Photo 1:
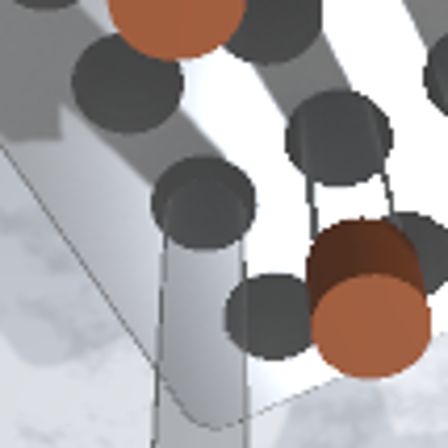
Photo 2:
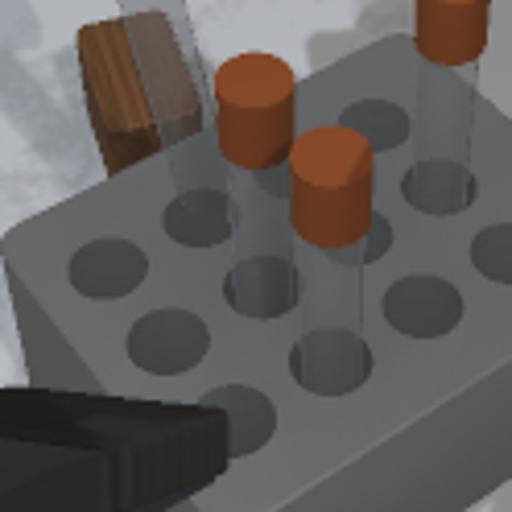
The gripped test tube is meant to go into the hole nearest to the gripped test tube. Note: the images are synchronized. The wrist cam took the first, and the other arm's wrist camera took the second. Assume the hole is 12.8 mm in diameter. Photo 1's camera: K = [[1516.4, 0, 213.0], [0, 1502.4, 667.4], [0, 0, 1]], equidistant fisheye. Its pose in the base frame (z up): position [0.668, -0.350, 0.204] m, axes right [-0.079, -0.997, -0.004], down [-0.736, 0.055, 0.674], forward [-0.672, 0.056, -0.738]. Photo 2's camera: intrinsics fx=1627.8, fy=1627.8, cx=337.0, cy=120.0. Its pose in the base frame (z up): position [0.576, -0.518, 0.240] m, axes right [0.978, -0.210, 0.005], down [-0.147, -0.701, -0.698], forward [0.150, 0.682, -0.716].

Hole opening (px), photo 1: (204, 204)
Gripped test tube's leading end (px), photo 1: (204, 209)
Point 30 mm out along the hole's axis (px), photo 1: (201, 325)
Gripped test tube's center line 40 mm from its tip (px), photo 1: (200, 435)
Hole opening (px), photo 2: (201, 217)
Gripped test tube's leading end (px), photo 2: (209, 197)
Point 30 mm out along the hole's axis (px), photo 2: (190, 87)
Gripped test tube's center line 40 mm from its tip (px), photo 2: (156, 18)
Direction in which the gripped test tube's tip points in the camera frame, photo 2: [0.13, 0.68, 0.72]
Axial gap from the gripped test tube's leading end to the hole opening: 0.0049 m
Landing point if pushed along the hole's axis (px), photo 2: (210, 217)
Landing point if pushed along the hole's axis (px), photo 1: (205, 192)
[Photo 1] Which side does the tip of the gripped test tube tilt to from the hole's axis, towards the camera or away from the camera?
Towards
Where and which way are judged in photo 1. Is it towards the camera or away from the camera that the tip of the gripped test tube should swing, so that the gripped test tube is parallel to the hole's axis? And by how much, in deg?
Away, 8°
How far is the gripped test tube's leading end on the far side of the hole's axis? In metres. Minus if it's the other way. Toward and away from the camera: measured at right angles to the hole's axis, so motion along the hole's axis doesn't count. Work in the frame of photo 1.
-0.0015
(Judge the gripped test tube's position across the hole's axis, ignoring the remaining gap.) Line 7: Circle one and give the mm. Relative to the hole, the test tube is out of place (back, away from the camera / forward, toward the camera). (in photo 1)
Forward, toward the camera, 1.5 mm
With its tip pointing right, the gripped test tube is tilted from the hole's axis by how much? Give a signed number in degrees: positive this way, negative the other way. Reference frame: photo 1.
0
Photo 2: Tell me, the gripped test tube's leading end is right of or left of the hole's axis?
Right
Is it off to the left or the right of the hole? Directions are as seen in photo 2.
right
